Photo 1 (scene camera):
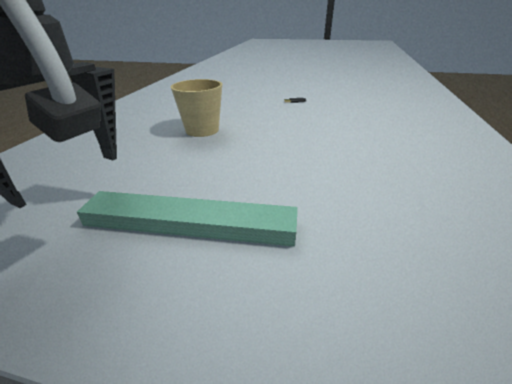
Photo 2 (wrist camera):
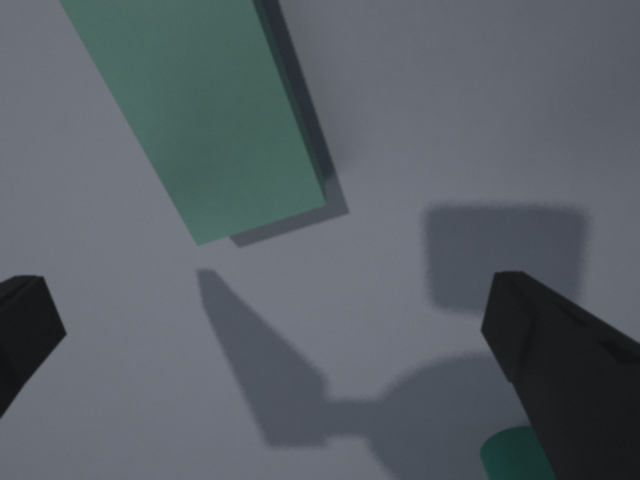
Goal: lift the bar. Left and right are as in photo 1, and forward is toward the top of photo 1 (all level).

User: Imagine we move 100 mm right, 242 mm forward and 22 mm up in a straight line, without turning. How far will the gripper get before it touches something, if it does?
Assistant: About 157 mm
